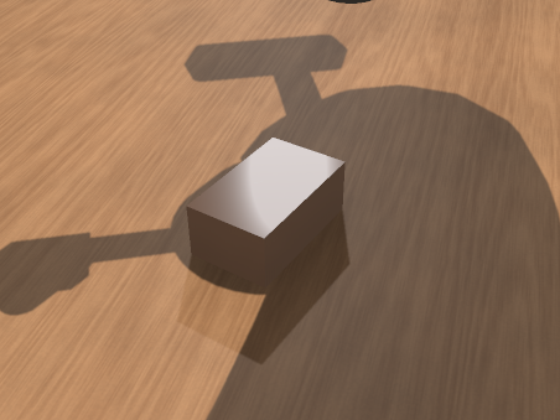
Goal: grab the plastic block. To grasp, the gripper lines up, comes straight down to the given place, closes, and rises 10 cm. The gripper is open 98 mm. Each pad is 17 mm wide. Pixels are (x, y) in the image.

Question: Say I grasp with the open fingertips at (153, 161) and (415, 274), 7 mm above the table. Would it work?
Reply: Yes.
